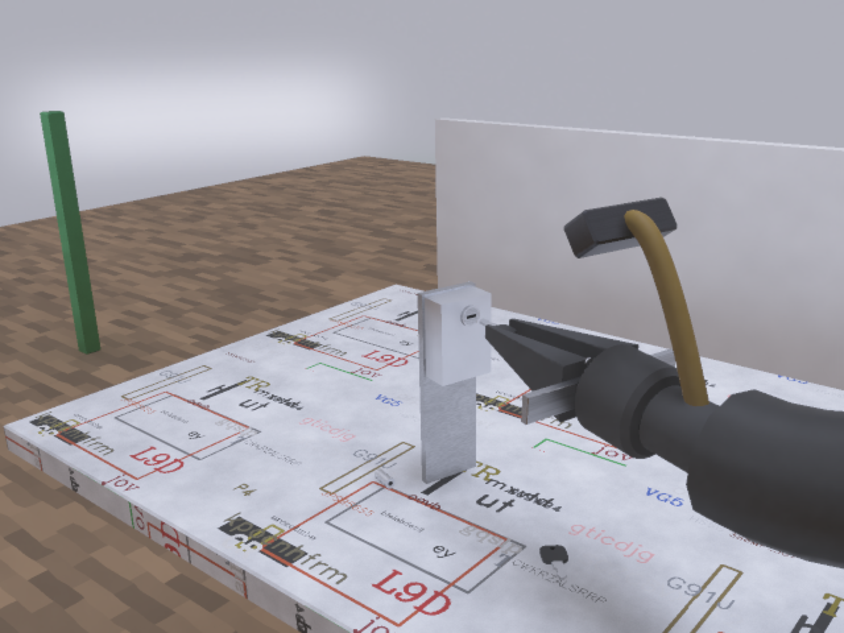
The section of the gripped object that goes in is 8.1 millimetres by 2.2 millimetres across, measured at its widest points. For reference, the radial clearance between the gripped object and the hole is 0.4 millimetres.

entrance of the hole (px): x=471, y=316
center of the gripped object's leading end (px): x=482, y=320
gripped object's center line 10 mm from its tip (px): x=488, y=323
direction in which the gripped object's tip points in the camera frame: [-0.43, -0.29, 0.86]
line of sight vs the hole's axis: 40 degrees
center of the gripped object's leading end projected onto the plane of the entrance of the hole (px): x=472, y=315
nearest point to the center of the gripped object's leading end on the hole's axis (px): x=481, y=321
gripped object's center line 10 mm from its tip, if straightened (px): x=489, y=323
